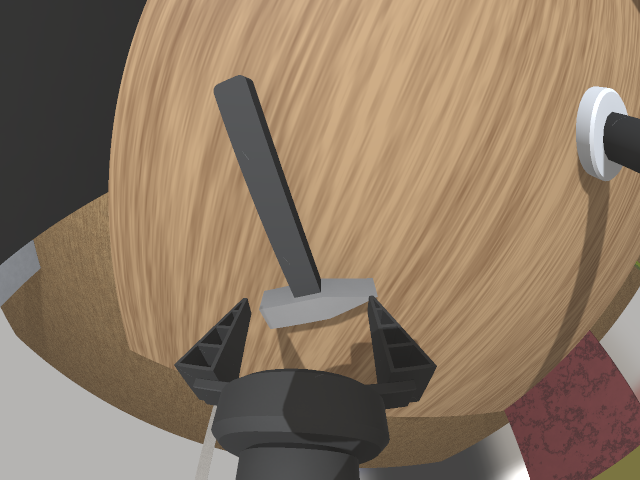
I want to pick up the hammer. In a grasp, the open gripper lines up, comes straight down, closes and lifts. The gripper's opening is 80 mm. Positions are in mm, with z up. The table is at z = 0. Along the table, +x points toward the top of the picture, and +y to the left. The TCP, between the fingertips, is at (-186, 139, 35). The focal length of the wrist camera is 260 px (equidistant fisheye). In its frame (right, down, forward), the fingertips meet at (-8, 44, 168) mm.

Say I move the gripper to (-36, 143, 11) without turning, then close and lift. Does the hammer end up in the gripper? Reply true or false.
false

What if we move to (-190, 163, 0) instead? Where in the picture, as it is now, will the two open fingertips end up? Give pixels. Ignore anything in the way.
(232, 278) and (331, 276)

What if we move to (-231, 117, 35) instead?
(287, 348) and (389, 344)
